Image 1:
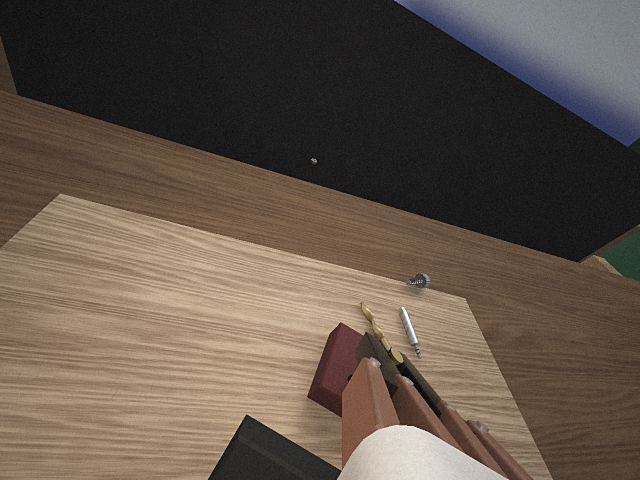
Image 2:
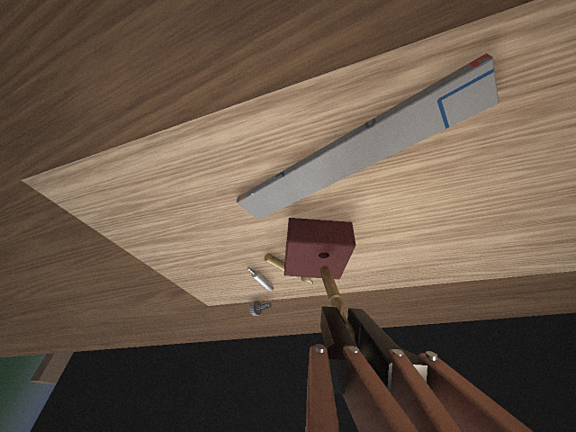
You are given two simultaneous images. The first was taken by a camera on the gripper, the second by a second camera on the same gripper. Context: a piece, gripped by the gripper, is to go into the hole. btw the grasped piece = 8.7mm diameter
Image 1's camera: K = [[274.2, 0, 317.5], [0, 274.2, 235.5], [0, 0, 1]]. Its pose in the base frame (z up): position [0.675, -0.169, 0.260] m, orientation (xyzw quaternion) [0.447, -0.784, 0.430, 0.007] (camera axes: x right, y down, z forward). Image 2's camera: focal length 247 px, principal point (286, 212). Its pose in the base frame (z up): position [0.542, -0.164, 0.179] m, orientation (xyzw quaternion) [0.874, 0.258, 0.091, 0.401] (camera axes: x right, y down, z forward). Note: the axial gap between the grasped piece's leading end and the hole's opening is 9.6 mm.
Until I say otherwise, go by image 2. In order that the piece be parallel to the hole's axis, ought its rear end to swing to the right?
No

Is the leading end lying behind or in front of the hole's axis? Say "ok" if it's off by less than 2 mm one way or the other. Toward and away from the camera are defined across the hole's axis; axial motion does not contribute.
Behind

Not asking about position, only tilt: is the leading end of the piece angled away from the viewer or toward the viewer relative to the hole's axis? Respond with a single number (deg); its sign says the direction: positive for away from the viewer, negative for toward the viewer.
18

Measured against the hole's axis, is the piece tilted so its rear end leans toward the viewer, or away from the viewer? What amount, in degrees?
Toward, 18°
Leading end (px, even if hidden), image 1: (360, 368)
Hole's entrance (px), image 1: (353, 381)
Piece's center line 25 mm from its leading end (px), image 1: (370, 365)
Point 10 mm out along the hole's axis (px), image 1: (359, 376)
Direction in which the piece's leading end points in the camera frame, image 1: [-0.13, 0.51, 0.85]
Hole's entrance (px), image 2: (324, 255)
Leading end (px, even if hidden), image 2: (324, 269)
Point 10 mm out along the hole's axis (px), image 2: (324, 265)
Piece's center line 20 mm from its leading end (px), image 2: (330, 287)
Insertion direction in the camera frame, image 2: [0.05, -0.75, 0.66]
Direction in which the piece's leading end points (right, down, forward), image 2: [-0.12, -0.48, 0.87]
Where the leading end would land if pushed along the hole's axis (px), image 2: (323, 259)
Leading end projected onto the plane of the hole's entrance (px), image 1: (354, 373)

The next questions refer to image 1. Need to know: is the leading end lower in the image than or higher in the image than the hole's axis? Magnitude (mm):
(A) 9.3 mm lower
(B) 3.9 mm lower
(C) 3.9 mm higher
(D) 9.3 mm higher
C
